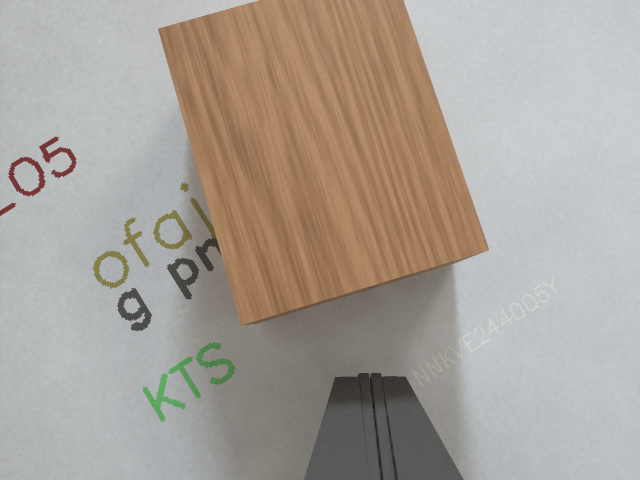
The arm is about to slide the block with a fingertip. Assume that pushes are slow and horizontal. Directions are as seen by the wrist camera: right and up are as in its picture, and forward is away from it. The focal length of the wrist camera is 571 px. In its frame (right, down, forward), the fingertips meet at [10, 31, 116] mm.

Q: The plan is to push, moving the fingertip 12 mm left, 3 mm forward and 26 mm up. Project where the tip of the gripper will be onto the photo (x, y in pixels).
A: [308, 267]

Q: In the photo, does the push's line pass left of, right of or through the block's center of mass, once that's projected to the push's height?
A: Left of it

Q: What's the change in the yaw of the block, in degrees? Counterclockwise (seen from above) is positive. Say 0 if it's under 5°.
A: -12

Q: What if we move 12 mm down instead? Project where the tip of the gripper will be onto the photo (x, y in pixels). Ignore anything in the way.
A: [368, 453]

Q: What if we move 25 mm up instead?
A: [368, 270]
